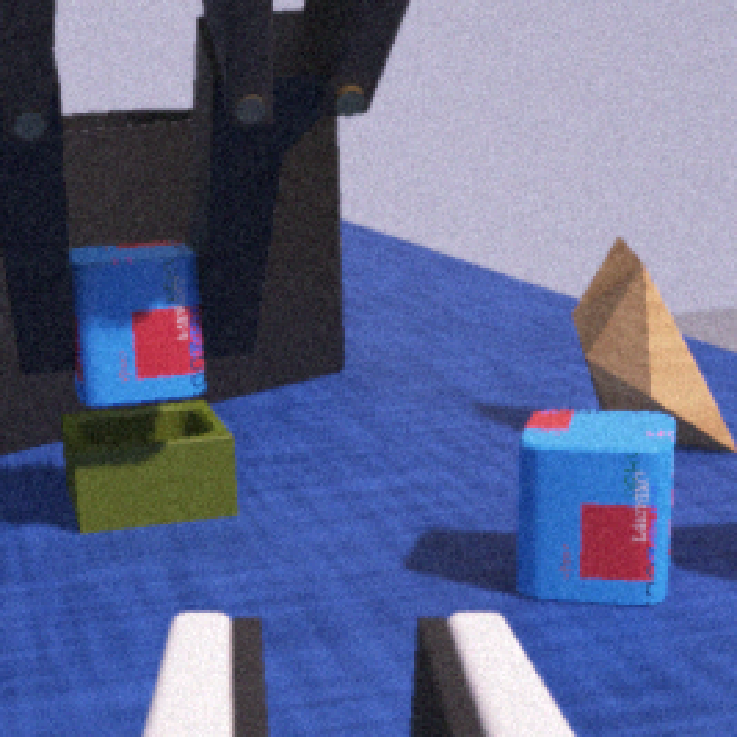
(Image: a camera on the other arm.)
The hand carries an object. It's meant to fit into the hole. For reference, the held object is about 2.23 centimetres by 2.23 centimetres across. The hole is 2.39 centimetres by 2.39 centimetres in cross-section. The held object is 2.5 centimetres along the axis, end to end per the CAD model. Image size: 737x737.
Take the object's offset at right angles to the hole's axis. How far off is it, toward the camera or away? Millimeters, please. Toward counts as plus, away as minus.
+14.6 mm
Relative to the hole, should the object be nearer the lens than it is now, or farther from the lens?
Farther
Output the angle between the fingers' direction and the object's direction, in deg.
33.0 degrees
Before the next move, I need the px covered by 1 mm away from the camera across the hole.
1.3
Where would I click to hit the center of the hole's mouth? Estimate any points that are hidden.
(143, 424)
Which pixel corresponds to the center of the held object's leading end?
(139, 389)
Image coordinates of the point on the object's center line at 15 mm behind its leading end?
(132, 307)
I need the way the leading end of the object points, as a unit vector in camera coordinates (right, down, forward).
[0.06, 0.95, 0.31]
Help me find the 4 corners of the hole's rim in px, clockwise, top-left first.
(76, 416), (193, 404), (214, 433), (87, 446)
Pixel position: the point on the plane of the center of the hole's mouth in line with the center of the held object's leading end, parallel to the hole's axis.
(143, 444)
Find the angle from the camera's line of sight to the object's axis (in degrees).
77.0 degrees
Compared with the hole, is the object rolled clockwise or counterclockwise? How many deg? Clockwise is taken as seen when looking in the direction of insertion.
clockwise, 1.2 degrees
